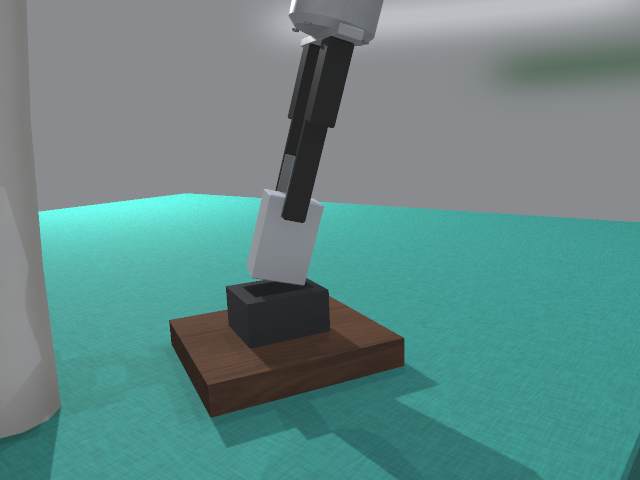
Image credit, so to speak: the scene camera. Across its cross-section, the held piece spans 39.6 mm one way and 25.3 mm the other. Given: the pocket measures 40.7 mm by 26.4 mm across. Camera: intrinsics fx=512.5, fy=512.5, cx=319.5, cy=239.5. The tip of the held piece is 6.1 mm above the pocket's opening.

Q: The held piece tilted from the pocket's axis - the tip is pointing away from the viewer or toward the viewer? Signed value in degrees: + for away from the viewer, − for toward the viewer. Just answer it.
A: 2

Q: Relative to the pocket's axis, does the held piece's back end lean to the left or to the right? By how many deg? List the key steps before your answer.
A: Tip at (274, 276)
30 mm back along its center line: (283, 238)
If it were straight, that would be at (272, 236)
The difference has a component of 11.3 px to the right
At about 1.38 px/mm, that's 11.3 / 1.38 = 8.2 mm
Its back end leans asin(8.2 / 30) = 16° that way, so its tip points to the left
Answer: right, 16°

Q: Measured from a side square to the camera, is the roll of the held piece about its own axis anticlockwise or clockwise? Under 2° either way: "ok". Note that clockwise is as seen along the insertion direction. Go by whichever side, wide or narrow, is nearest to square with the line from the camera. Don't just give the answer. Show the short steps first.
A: Across its tip, its midline runs from (249, 273) to (298, 280)
Square to the camera, that would run from (249, 271) to (299, 282)
So it's rolled about 16° anticlockwise
Answer: anticlockwise

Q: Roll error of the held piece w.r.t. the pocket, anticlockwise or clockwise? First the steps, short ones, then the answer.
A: Across its tip, its midline runs from (249, 273) to (298, 280)
Matched to the pocket, that would run from (250, 274) to (297, 278)
So it's rolled about 9° clockwise
Answer: clockwise
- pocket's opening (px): (278, 287)
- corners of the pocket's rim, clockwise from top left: (245, 287), (296, 278), (310, 286), (257, 296)
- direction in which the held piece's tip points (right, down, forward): [-0.24, 0.95, 0.20]
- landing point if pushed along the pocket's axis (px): (275, 284)
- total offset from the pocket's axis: 7.1 mm
